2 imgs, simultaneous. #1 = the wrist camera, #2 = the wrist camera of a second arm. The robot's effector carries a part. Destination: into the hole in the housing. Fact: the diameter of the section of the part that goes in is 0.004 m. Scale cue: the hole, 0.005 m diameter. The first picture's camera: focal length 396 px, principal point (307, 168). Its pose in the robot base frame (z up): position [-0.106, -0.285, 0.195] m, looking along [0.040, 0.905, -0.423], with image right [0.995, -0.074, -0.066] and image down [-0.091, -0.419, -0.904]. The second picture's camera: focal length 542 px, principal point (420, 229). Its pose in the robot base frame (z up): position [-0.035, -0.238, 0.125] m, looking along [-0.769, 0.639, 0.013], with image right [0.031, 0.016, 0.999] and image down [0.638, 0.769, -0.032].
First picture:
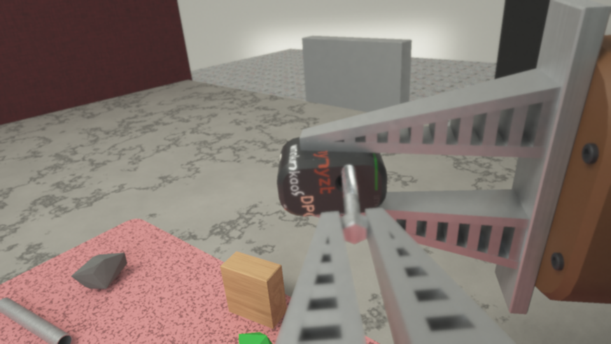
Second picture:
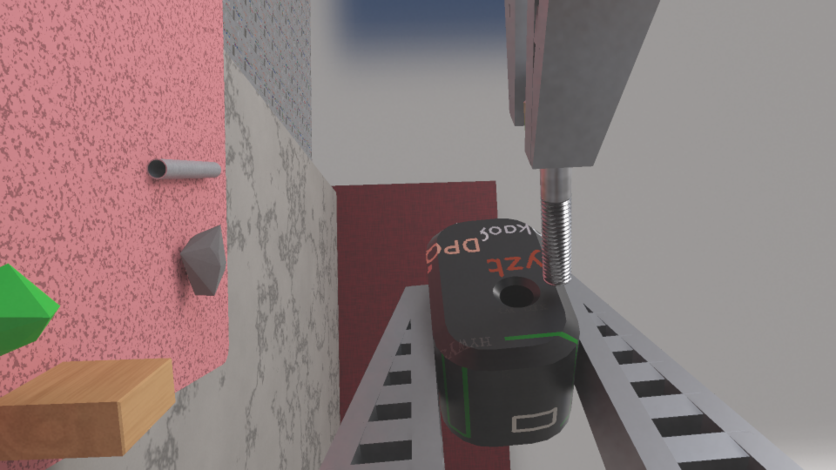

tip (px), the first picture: (348, 170)
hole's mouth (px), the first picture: (346, 182)
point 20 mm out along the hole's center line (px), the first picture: (352, 223)
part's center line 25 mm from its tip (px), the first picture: (353, 227)
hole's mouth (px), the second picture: (516, 291)
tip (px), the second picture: (557, 278)
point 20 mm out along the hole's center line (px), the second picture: (518, 171)
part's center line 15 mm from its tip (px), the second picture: (555, 186)
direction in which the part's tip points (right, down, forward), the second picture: [0.15, 0.83, 0.54]
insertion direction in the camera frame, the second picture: [0.09, 0.82, 0.57]
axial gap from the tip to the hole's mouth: 2.4 mm
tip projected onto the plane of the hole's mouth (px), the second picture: (556, 290)
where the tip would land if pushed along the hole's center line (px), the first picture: (347, 166)
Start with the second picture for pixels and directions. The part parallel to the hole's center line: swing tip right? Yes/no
no
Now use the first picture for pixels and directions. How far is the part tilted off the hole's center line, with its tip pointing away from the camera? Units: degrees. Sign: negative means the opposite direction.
-3
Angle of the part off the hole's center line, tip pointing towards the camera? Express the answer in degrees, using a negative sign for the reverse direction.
3
